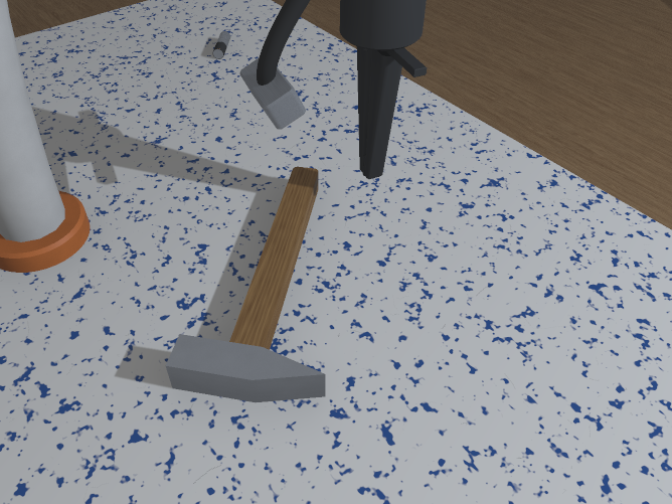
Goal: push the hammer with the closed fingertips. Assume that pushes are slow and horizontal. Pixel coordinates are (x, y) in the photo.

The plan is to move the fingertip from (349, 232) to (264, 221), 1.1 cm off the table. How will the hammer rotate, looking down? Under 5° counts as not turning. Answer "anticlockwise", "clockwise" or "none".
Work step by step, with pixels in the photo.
In the photo, it goes mostly left.
The center of mass is at (240, 354).
The push's line passes above the center of mass.
Pushing left, above the center of mass, turns it counterclockwise.
Answer: anticlockwise
